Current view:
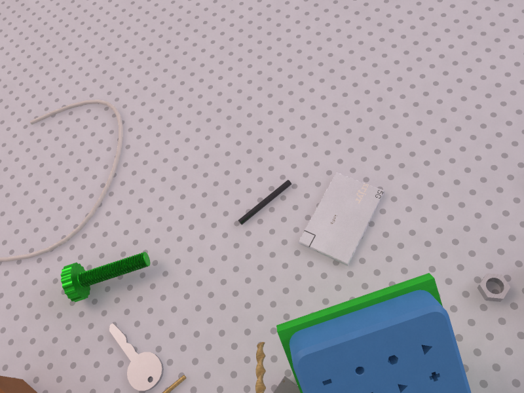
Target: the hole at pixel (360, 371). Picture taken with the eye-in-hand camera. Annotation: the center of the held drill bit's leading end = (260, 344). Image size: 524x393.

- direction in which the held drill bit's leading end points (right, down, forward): [0.00, -0.27, 0.96]
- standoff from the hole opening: 14.7 mm
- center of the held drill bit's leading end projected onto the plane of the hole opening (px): (259, 323)
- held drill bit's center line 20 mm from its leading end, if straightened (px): (263, 380)

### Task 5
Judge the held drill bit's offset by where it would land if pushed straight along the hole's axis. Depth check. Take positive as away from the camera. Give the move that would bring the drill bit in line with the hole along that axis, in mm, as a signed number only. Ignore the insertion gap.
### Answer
+28.4

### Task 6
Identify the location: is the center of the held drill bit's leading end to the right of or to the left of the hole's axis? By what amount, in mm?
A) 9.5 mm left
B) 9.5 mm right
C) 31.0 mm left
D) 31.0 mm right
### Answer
C

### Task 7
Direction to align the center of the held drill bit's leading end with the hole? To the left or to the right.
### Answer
right
